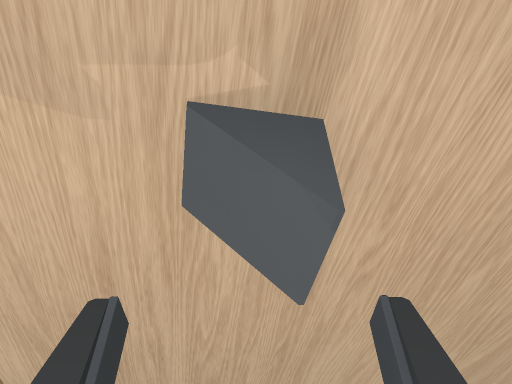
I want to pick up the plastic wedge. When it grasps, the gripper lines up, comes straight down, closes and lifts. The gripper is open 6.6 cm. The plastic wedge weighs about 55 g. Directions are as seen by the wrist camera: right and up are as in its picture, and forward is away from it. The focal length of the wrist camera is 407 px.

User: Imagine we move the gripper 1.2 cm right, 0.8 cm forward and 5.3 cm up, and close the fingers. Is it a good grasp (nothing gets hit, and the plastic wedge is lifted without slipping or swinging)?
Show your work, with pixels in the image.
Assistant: Open fingertips: (175, 114) and (407, 115)
Their height above the table: 2.6 cm
Way in: clear.
Between the pads: nothing. They close 0.8 cm to the side of it.
Answer: No.

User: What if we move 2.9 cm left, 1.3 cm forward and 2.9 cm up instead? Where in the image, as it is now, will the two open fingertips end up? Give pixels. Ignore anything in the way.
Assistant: (41, 198) and (264, 198)

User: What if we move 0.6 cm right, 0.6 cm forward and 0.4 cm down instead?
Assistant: (152, 316) and (388, 315)
